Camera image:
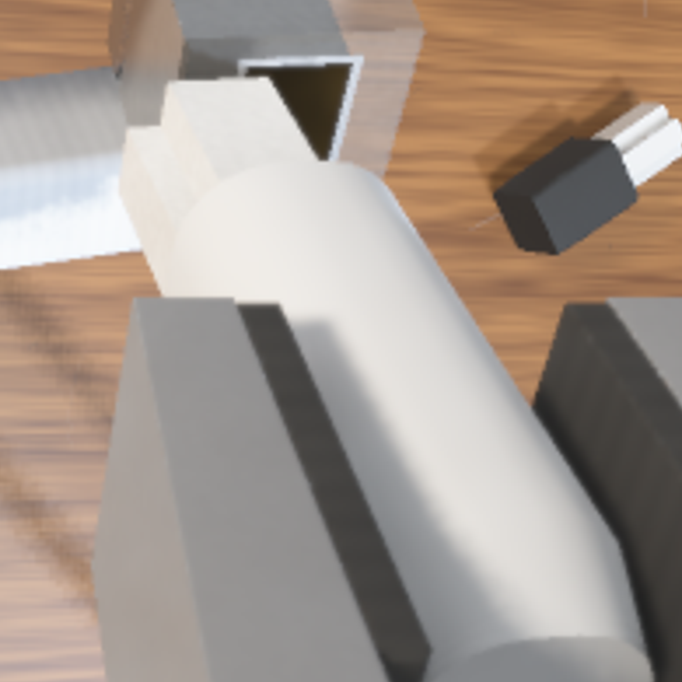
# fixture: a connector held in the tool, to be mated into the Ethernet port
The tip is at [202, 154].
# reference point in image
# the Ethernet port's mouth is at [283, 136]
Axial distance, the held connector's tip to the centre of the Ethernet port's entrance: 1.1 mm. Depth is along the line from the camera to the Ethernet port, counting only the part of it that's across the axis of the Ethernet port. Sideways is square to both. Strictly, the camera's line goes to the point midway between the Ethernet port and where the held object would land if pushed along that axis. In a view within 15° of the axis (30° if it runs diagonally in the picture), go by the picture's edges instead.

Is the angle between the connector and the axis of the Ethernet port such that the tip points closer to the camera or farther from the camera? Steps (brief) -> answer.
If it were straight, the connector would be seen about 41° from end-on
It's seen about 36° from end-on
Its rear end leans 41 - 36 = 5° closer to the camera, so its tip points farther from the camera
Final answer: Farther
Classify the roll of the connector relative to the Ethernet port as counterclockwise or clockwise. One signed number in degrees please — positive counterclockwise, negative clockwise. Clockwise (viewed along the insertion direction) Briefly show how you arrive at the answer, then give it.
Across its tip, its midline runs from [137, 157] to [266, 151]
Matched to the Ethernet port, that would run from [137, 160] to [267, 149]
So it's rolled about 3° clockwise
Final answer: -3
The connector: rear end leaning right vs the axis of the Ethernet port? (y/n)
Yes
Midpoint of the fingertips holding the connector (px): [382, 439]
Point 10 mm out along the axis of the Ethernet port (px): [317, 236]
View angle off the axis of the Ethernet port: 41°
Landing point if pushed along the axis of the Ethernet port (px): [199, 144]
